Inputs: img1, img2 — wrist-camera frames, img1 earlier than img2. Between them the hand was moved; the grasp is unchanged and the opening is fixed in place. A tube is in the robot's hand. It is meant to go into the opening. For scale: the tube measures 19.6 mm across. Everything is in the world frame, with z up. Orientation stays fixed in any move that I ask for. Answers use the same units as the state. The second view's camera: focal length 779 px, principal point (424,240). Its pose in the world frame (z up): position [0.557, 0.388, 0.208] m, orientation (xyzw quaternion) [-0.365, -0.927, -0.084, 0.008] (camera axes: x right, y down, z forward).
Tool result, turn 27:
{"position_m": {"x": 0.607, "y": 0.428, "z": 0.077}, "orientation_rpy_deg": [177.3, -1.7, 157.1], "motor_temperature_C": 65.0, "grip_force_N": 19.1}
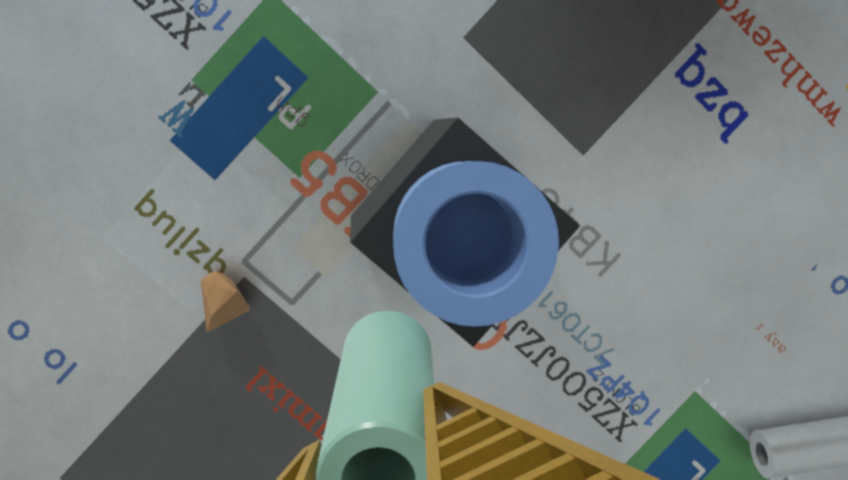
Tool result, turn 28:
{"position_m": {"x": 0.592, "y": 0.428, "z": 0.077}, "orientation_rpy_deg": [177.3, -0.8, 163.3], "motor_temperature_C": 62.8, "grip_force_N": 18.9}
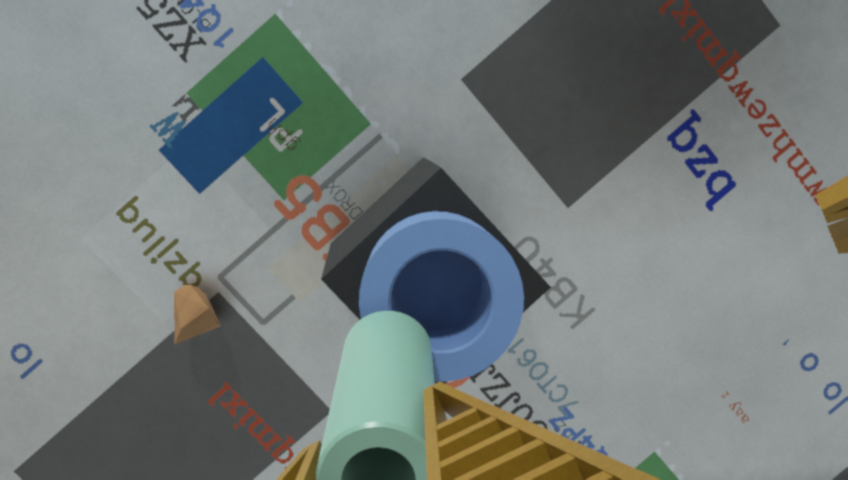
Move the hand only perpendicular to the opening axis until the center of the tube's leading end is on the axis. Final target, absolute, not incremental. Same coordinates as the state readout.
{"x": 0.575, "y": 0.428, "z": 0.077}

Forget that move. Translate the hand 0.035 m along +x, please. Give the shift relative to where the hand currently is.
{"x": 0.035, "y": 0.000, "z": 0.000}

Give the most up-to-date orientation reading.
[177.3, -0.8, 163.3]

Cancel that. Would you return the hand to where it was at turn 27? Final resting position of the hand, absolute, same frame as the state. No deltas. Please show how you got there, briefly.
Now at {"x": 0.592, "y": 0.428, "z": 0.077}
Move by {"x": 0.015, "y": 0.000, "z": 0.000}
x: 0.592 + 0.015 = 0.607
y: 0.428 + 0.000 = 0.428
z: 0.077 + 0.000 = 0.077
=> {"x": 0.607, "y": 0.428, "z": 0.077}
